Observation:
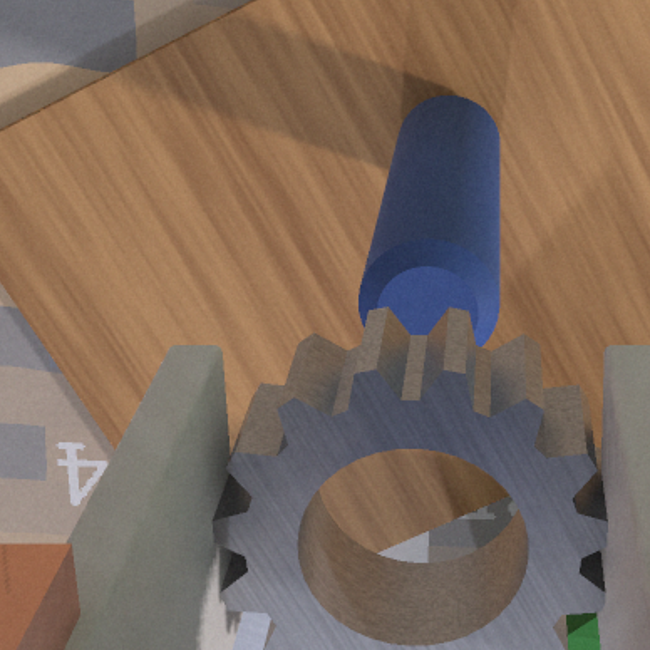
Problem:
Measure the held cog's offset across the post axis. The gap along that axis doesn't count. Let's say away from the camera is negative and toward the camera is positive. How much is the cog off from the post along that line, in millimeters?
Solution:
-1 mm

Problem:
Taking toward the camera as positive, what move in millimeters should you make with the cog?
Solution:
1 mm

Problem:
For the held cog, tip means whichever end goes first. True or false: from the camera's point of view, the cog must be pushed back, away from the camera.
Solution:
False

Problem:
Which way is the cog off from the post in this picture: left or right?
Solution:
right

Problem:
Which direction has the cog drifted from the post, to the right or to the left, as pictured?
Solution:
It has drifted to the right.
